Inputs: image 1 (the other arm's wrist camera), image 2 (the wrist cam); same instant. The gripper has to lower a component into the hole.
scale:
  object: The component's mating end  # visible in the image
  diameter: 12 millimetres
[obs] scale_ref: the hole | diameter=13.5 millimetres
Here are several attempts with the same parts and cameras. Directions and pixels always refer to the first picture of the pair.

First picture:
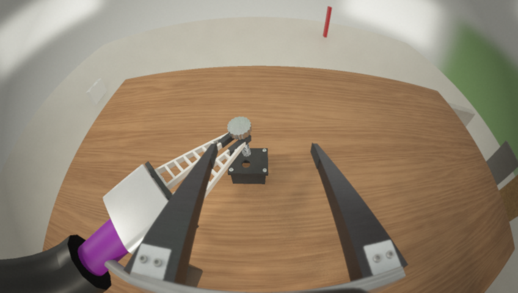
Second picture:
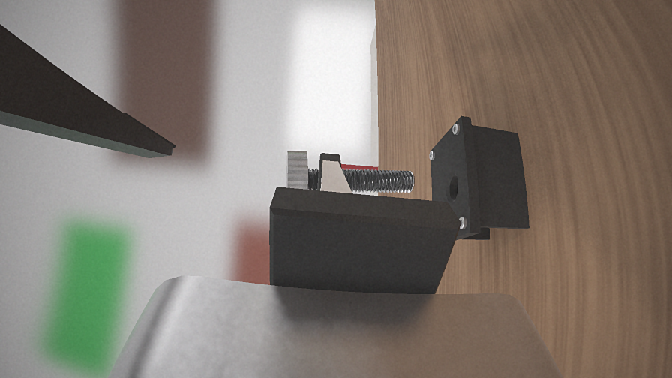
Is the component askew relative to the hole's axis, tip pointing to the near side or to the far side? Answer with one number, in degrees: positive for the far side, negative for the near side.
5
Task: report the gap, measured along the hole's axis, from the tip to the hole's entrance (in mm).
23 mm

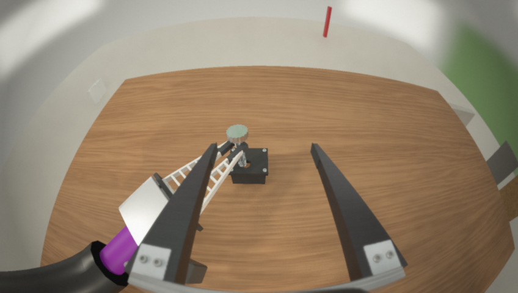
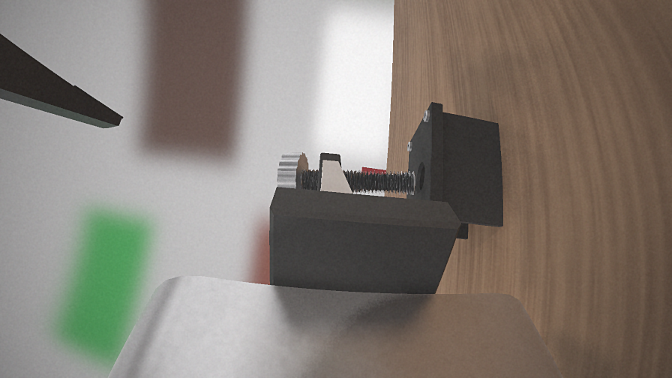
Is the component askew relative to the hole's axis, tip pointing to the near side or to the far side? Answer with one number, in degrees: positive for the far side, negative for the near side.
-9
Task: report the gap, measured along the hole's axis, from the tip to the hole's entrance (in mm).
4 mm

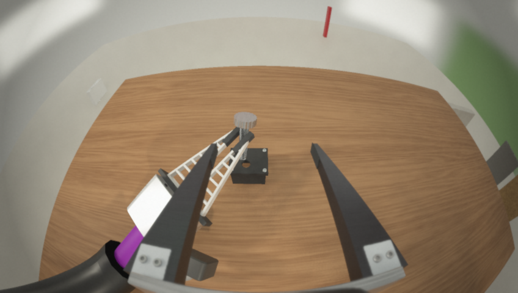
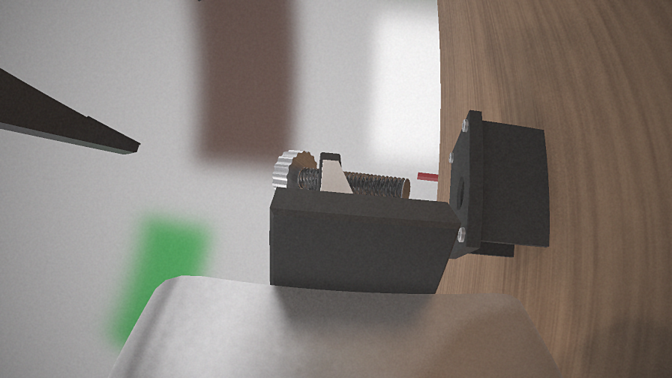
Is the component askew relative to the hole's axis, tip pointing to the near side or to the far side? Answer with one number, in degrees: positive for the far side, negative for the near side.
-15
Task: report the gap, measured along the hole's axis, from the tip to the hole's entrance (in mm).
26 mm

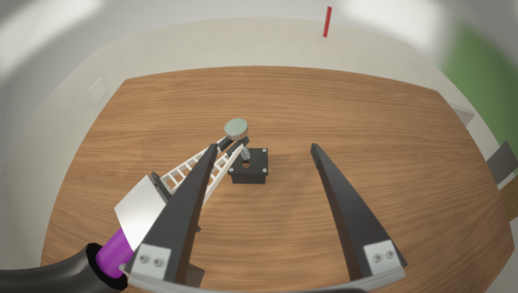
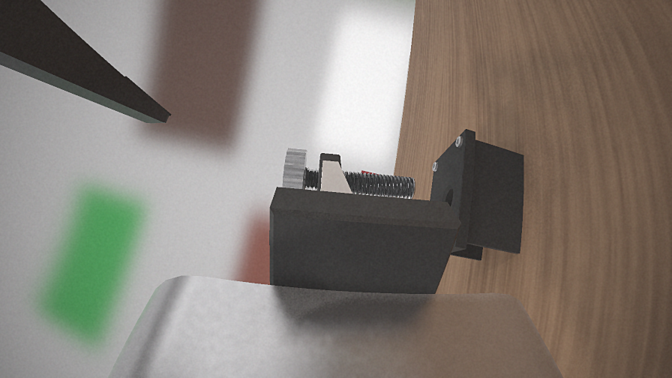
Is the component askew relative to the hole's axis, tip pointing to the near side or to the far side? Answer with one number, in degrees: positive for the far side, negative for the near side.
1
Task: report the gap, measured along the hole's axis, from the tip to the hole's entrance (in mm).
20 mm

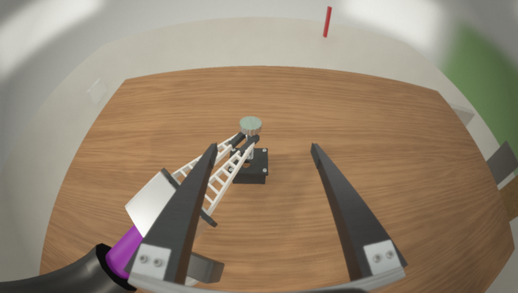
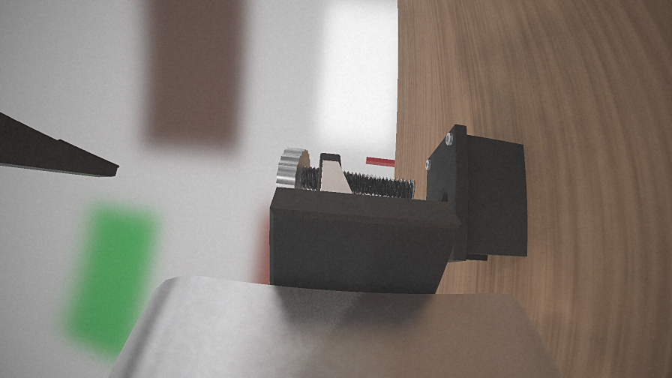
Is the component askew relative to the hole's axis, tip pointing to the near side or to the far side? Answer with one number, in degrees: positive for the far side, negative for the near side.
-6
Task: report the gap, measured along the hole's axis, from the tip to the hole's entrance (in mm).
14 mm

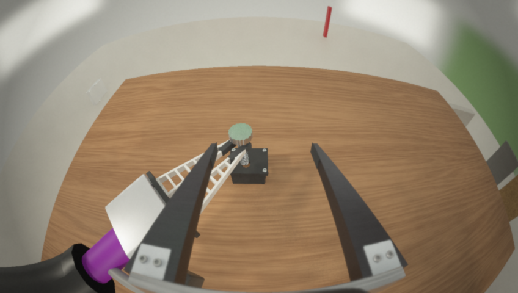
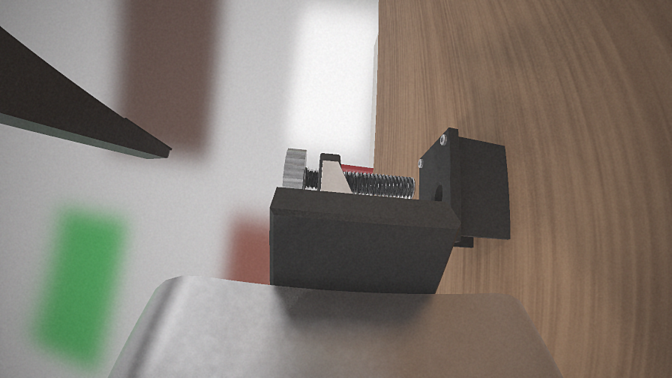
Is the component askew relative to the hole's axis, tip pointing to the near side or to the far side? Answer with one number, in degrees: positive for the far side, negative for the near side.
-1
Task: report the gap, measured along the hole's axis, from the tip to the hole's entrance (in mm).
18 mm
